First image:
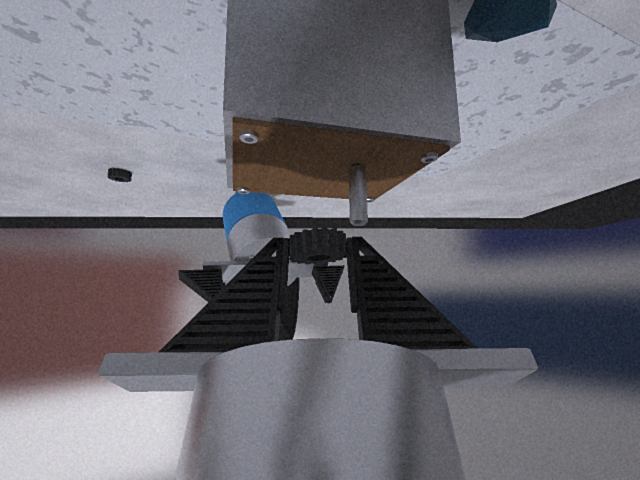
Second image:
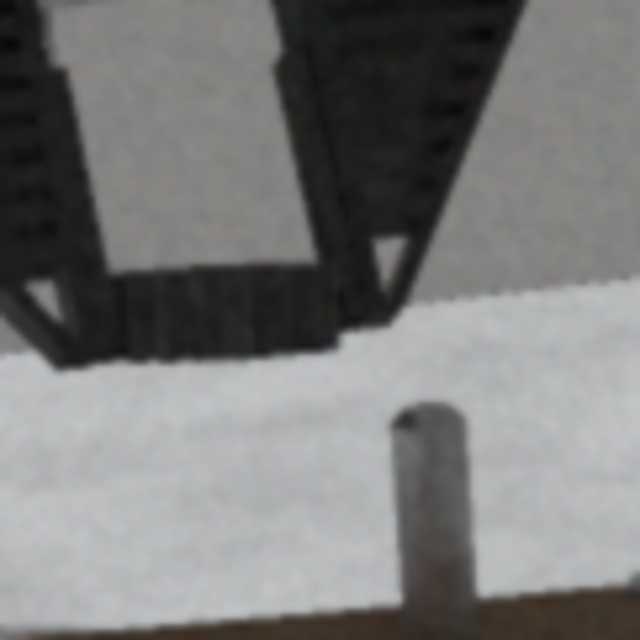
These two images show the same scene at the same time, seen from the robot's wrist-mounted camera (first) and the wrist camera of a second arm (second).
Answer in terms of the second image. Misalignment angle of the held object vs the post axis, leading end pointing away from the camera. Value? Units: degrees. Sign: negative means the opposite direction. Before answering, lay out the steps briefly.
If it were straight, the held object would be seen about 78° from end-on
It's seen about 86° from end-on
Its rear end leans 86 - 78 = 8° away from the camera, so its leading end points toward the camera
Final answer: -8
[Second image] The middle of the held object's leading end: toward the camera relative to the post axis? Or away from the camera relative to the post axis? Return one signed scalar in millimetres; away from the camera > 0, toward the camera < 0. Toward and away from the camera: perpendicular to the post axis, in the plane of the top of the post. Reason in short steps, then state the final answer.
The second image: leading end at (227, 354), post at (427, 407)
The first image: leading end at (317, 236), post at (358, 224)
Let g be the gap along the axis, d the offset away from the second image's camera, and s the offset to the right in the second image
s ≈ -18.7 mm
In the second image it looks 6.2 mm out along the axis: 0.97 g + 0.23 d + 0.01 s = 6.2
In the first image it looks -16.0 mm across the axis (right is positive): 0.44 d + 0.9 s = -16.0
Solving: g = 6.1 mm, d = 1.9 mm
Final answer: 1.9
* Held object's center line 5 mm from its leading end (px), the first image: (318, 249)
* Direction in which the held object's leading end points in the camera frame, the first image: [-0.07, -0.95, 0.29]
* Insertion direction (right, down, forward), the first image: [-0.01, -0.99, 0.16]
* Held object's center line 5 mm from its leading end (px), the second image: (224, 302)
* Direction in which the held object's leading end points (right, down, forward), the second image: [0.05, 1.00, 0.06]
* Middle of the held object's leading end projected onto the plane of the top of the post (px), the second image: (232, 417)
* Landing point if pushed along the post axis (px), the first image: (317, 221)
